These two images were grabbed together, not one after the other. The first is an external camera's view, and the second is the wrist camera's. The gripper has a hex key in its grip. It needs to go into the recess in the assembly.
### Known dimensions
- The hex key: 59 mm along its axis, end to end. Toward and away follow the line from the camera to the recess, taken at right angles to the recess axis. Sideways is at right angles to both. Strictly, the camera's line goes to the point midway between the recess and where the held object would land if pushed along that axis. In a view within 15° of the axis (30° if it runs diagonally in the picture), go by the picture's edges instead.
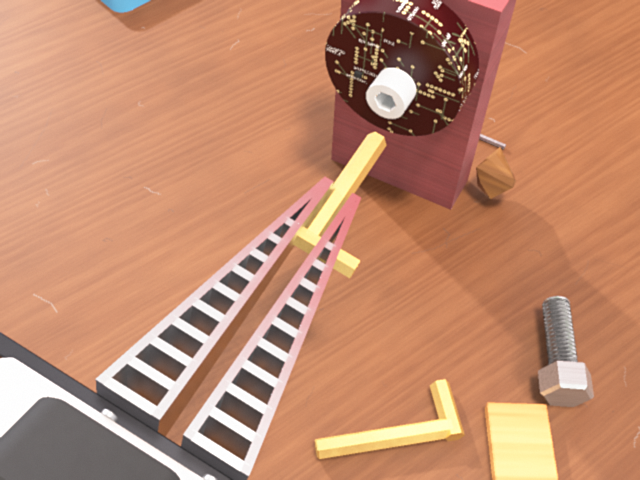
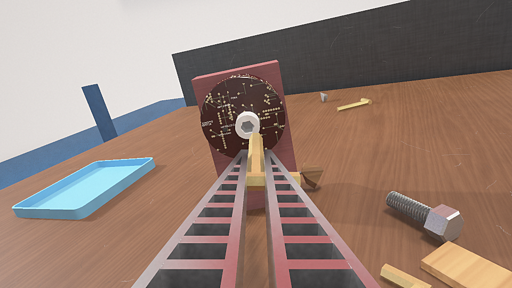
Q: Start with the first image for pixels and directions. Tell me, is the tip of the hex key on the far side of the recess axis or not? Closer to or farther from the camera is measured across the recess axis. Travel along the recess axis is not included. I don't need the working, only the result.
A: yes

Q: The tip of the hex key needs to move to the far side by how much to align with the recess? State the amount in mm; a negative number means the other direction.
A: -1

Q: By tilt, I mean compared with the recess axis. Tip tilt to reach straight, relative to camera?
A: 2° away from the camera.

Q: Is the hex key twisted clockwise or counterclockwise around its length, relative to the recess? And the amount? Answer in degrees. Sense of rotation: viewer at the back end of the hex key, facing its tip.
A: clockwise, 12 deg

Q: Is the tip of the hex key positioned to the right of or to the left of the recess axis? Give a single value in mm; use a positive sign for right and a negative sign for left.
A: 6

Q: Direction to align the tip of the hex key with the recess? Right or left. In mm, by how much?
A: left, 6 mm

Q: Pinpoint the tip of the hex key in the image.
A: (377, 139)

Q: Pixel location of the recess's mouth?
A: (385, 101)

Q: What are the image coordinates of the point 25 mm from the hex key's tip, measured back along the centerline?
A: (347, 183)

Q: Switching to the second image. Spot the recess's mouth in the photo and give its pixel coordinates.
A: (247, 127)

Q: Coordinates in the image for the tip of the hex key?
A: (255, 137)

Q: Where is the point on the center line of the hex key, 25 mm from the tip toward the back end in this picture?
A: (255, 154)

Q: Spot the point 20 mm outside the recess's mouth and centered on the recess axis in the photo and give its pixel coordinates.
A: (246, 136)

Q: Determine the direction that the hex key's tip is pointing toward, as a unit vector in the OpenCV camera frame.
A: [0.00, -0.37, 0.93]

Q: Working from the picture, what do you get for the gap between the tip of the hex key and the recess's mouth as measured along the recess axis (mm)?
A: 17 mm

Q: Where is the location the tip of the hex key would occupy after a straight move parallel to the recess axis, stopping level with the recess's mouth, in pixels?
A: (255, 130)

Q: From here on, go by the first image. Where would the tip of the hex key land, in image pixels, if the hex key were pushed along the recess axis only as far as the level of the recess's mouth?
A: (396, 112)

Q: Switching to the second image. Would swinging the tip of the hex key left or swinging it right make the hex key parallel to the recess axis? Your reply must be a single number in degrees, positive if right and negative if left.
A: 0
